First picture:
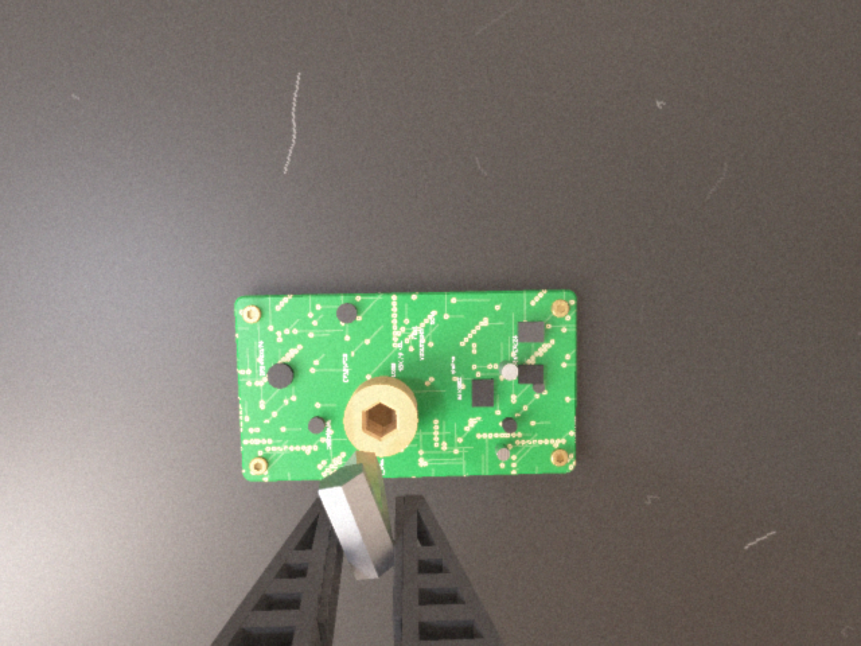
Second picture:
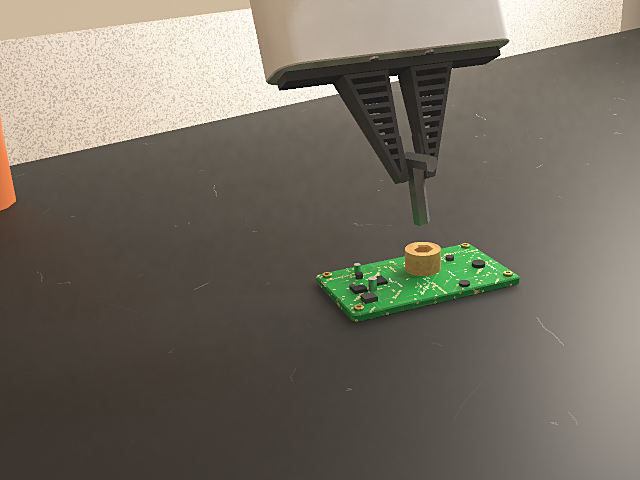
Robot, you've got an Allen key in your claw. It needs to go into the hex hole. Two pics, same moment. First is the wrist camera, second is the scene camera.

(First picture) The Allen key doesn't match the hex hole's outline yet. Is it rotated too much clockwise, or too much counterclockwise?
It's rotated too much counterclockwise.
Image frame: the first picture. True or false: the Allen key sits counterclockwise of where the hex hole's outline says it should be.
True.
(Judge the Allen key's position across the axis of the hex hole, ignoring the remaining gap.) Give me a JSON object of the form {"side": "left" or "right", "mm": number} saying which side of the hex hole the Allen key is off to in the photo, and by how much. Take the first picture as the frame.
{"side": "left", "mm": 1.6}
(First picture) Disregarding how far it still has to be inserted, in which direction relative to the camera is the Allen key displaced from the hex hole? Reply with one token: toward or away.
away
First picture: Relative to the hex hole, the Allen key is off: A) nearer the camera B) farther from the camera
B
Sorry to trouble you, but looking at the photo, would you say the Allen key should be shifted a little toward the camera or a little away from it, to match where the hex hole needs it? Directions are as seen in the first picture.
toward
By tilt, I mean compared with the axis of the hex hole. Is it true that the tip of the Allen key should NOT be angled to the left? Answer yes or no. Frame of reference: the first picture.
yes
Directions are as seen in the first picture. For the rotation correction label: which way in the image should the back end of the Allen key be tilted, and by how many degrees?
Left, 6.8°
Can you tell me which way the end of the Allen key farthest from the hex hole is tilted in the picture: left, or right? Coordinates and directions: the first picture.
Right
